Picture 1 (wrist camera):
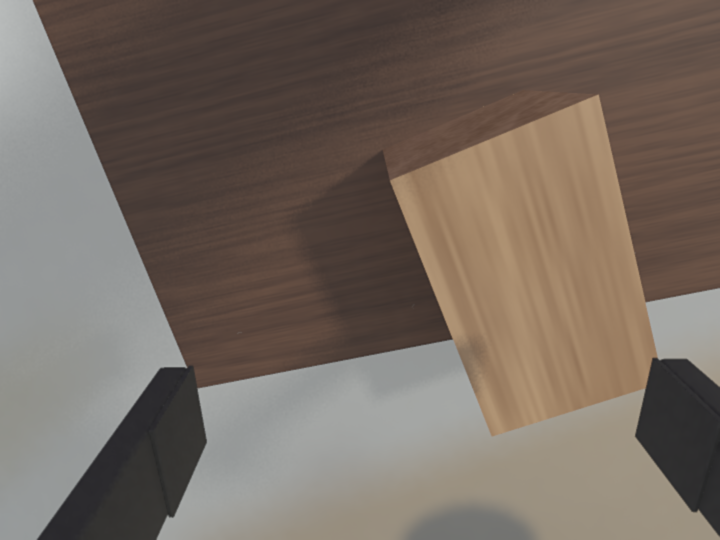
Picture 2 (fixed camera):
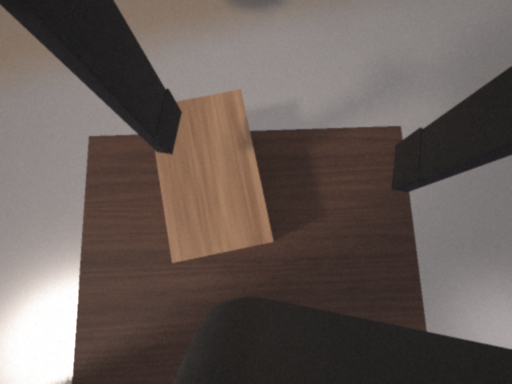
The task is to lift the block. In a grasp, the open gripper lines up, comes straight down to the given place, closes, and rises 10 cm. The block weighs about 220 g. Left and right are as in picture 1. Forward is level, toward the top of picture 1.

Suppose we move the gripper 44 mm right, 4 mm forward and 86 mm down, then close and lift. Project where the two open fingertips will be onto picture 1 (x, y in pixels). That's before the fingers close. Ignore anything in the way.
[387, 254] and [641, 248]

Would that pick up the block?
Yes.

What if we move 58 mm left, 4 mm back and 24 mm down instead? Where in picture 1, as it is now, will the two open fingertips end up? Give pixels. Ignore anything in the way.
[15, 357] and [368, 351]

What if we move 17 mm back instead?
[210, 467] and [626, 461]

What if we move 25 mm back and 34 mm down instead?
[246, 404] and [563, 399]

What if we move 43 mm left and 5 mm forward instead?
[0, 384] and [443, 377]

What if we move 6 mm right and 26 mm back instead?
[240, 494] and [646, 489]
